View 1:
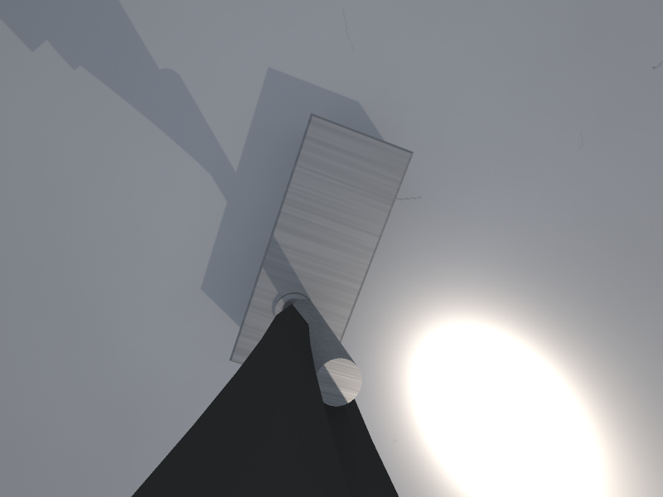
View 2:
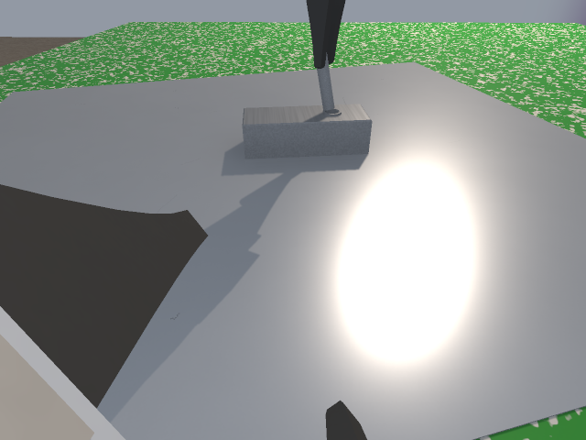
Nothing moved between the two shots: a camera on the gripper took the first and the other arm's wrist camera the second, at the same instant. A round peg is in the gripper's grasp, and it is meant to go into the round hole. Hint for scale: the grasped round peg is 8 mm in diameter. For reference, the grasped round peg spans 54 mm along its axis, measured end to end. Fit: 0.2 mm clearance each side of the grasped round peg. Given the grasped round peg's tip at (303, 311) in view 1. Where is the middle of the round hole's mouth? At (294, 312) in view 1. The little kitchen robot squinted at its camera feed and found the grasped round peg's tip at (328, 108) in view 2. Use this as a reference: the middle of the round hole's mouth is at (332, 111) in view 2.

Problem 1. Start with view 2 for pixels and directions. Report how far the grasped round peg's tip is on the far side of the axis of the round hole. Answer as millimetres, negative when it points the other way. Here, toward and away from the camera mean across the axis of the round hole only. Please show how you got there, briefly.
View 2: tip at (328, 108), round hole at (332, 111)
View 1: tip at (303, 311), round hole at (294, 312)
Let g be the gap along the axis, d the offset away from view 2's camera, and s the offset to the right in view 2
s ≈ -2.3 mm
In view 2 it looks 1.6 mm out along the axis: 0.95 g + 0.33 d = 1.6
In view 1 it looks 2.7 mm across the axis (right is positive): 0.96 d - 0.27 s = 2.7
Solving: g = 0.9 mm, d = 2.2 mm
=> +2.2

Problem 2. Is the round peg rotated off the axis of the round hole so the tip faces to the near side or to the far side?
Near side

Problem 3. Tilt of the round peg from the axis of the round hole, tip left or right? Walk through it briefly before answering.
Tip at (328, 108)
20 mm back along its center line: (324, 78)
If it were straight, that would be at (330, 78)
The difference has a component of 5.9 px left
At about 1.52 px/mm, that's 5.9 / 1.52 = 3.9 mm
Its back end leans asin(3.9 / 20) = 11° that way, so its tip points right
=> Right

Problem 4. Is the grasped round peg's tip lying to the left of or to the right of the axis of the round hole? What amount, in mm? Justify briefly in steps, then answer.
Tip at (328, 108), round hole at (332, 111)
Gap along the axis ≈ 1.0 mm
Pushed straight in, it lands at (328, 110)
Its miss has a component of 3.3 px left
Scale that way ≈ 1.46 px/mm
Offset = 3.3 / 1.46 = 2.3 mm
=> 2.3 mm left
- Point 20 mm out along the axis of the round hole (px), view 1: (287, 339)
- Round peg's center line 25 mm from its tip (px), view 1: (314, 333)
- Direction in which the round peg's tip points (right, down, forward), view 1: [-0.19, -0.03, 0.98]
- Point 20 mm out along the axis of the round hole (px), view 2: (333, 81)
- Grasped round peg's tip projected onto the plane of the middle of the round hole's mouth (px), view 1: (303, 310)

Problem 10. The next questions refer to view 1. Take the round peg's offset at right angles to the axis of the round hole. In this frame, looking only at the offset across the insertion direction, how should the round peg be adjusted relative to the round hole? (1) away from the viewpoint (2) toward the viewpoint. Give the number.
1
